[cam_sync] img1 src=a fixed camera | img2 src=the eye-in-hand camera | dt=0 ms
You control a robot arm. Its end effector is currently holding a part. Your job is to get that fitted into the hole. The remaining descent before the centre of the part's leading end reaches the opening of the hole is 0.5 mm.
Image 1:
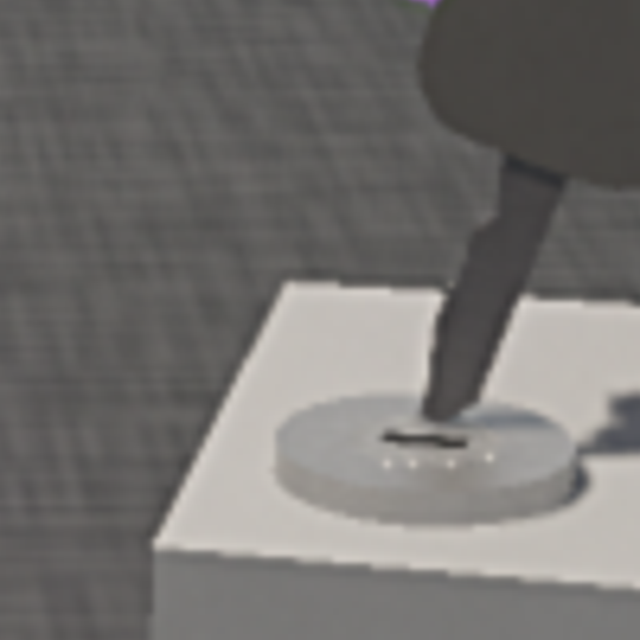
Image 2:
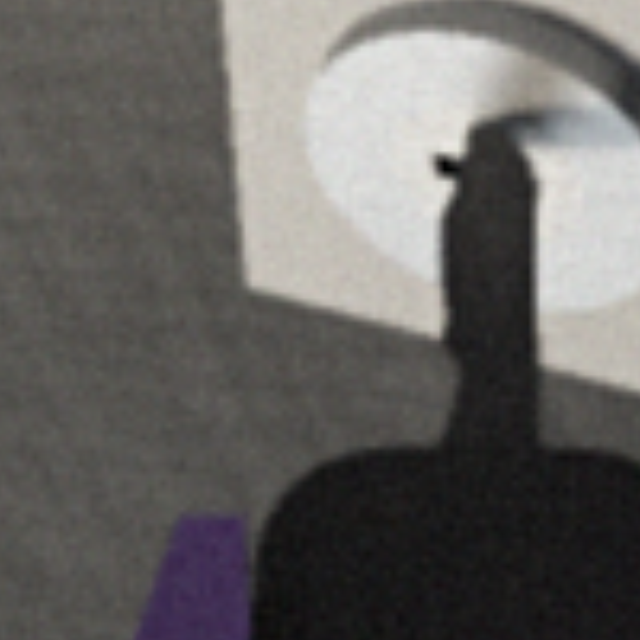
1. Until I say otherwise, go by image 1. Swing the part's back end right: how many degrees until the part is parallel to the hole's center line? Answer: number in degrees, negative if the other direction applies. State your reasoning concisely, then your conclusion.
Tip at [430, 418]
30 mm back along its center line: [561, 88]
If it were straight, that would be at [443, 70]
The difference has a component of 118.2 px right
At about 12.71 px/mm, that's 118.2 / 12.71 = 9.3 mm
Its back end leans asin(9.3 / 30) = 18° that way, so its tip points left
So: -18
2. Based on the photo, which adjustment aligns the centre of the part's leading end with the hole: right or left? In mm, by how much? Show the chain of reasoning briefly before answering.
Tip at [430, 418], hole at [424, 440]
Gap along the axis ≈ 0.5 mm
Pushed straight in, it lands at [430, 424]
Its miss has a component of 5.0 px right
Scale that way ≈ 12.4 px/mm
Offset = 5.0 / 12.4 = 0.4 mm
So: left, 0.4 mm
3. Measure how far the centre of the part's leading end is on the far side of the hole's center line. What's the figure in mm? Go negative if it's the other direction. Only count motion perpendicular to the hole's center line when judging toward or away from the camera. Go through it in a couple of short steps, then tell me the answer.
Image 1: tip at [430, 418], hole at [424, 440]
Image 2: tip at [482, 136], hole at [486, 176]
Let g be the gap along the axis, d the offset away from image 1's camera, and s the offset to the right in image 1
s ≈ 0.4 mm
In image 1 it looks 1.9 mm out along the axis: 0.94 g + 0.34 d = 1.9
In image 2 it looks -2.1 mm out along the axis: 0.79 g - 0.57 d - 0.22 s = -2.1
Solving: g = 0.5 mm, d = 4.2 mm
So: 4.2
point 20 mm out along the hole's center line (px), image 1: [433, 209]
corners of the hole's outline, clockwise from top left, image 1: [383, 432], [469, 439], [465, 449], [379, 442]
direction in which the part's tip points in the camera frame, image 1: [-0.27, 0.89, 0.36]
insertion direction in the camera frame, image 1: [0.04, 0.94, 0.33]
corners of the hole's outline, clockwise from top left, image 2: [433, 150], [540, 176], [539, 202], [434, 176]
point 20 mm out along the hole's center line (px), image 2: [378, 447]
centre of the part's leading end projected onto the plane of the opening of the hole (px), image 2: [484, 130]
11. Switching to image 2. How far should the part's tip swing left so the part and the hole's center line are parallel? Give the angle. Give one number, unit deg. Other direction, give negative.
-16
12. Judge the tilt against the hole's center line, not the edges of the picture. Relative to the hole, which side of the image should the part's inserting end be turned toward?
Right
